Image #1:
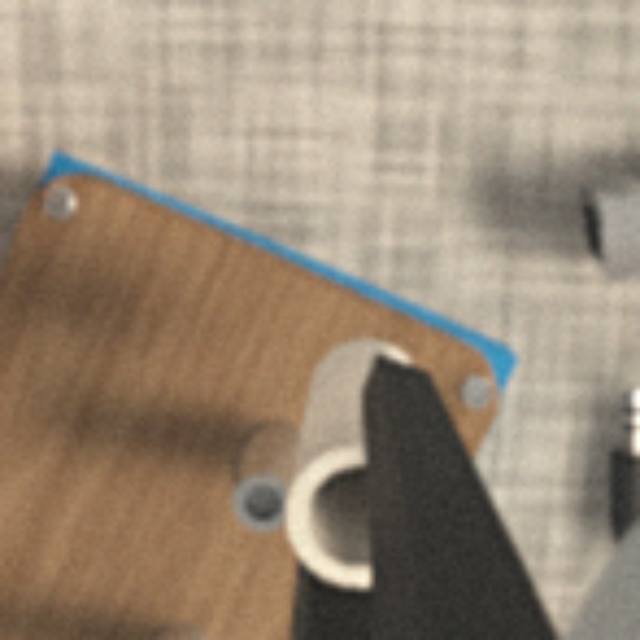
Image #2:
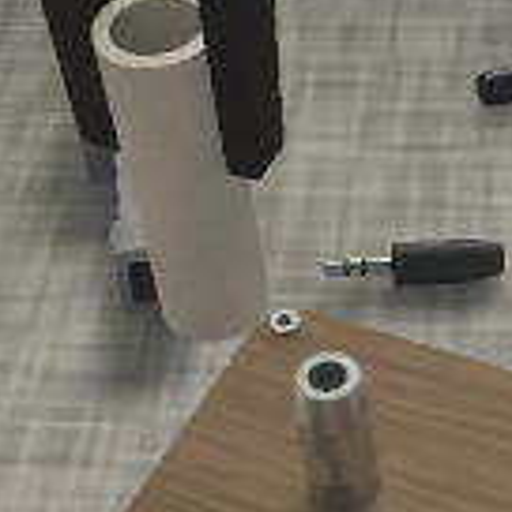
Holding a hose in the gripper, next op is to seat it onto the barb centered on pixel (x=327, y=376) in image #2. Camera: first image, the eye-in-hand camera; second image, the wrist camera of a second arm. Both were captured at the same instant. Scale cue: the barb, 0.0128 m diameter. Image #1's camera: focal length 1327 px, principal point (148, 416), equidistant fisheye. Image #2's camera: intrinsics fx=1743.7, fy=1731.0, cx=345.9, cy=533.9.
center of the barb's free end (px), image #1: (262, 503)
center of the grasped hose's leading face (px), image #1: (365, 394)
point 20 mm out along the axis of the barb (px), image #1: (251, 549)
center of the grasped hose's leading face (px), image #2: (217, 302)
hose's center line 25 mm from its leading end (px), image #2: (192, 187)
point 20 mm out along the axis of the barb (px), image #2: (313, 285)
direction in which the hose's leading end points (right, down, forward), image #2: [0.09, 0.59, 0.80]
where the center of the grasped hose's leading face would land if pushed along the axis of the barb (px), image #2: (217, 303)
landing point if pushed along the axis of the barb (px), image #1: (365, 394)

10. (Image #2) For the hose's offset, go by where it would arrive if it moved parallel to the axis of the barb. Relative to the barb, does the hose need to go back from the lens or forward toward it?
Forward toward the lens, 20.1 mm.

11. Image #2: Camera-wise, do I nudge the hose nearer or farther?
nearer

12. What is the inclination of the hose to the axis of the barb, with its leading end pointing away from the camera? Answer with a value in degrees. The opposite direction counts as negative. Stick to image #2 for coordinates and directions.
0

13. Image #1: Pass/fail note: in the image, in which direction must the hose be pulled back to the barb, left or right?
Left

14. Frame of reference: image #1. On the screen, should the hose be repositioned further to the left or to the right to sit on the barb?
It should be repositioned further to the left.
